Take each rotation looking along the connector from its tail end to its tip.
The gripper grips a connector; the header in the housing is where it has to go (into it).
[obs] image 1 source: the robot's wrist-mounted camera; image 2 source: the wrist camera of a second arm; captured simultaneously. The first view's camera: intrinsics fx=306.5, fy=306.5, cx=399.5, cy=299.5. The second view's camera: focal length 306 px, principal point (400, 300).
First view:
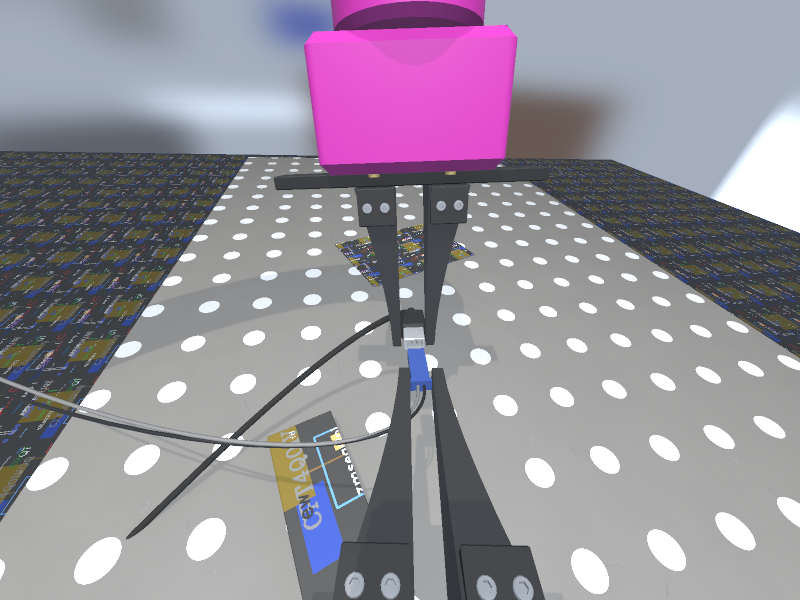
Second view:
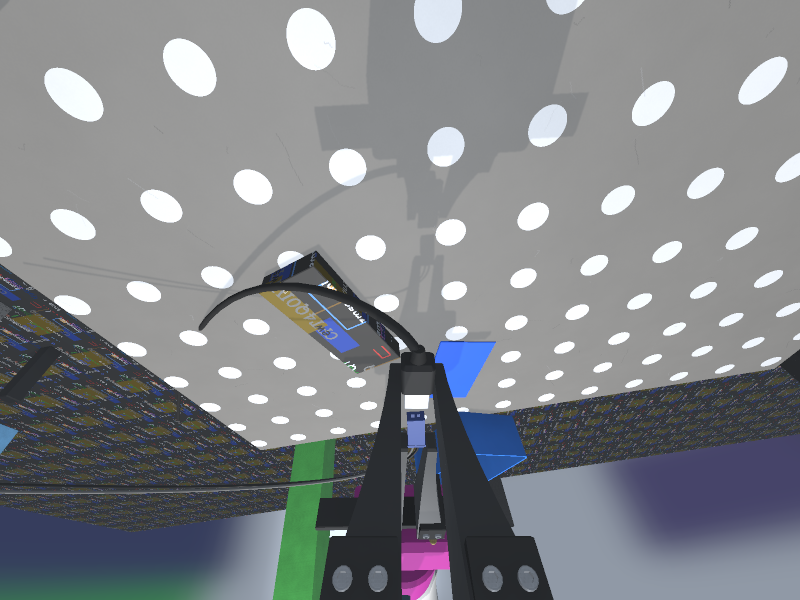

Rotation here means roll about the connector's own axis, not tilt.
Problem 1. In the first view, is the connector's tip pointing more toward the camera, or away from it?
Away
